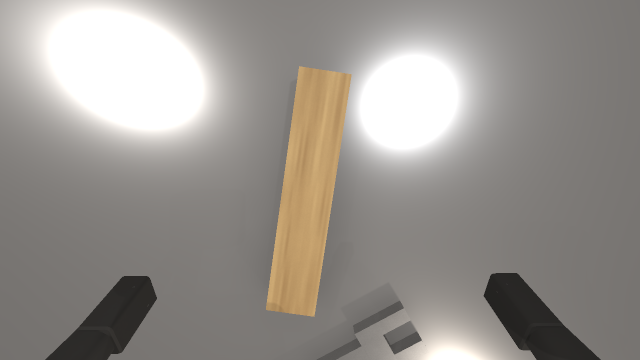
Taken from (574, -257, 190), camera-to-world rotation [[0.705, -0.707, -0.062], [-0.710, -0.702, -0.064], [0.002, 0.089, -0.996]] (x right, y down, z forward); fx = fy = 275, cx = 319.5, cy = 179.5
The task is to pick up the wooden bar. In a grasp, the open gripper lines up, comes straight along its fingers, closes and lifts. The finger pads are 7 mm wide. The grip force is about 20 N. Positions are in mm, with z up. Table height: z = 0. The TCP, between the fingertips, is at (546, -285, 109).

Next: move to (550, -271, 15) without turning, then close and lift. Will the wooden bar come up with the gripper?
Yes

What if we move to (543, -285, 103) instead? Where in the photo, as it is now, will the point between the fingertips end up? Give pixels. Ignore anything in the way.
(313, 284)

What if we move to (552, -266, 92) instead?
(293, 216)

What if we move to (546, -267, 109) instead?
(276, 243)

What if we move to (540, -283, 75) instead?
(306, 253)

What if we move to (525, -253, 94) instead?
(216, 244)

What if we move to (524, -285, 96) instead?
(277, 310)
